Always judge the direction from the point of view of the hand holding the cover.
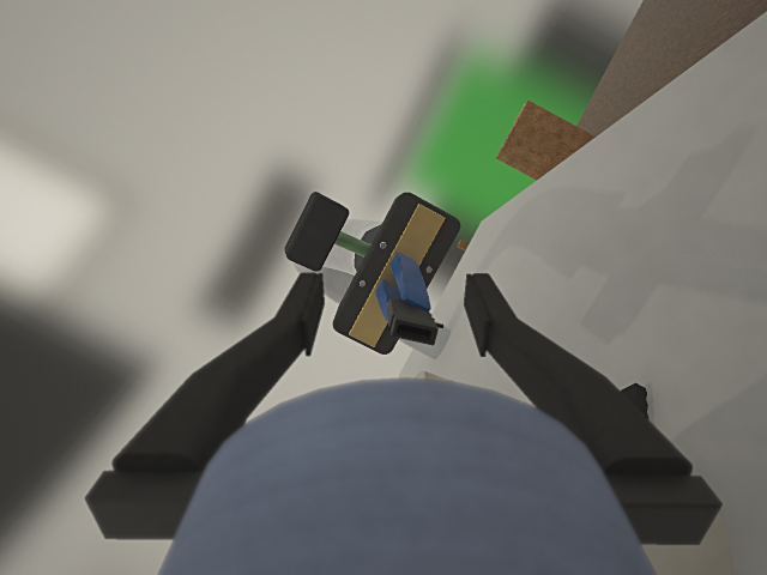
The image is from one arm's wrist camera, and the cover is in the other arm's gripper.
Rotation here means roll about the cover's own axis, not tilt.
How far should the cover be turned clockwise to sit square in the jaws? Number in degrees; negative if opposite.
-15

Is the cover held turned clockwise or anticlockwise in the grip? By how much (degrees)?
clockwise, 15 degrees
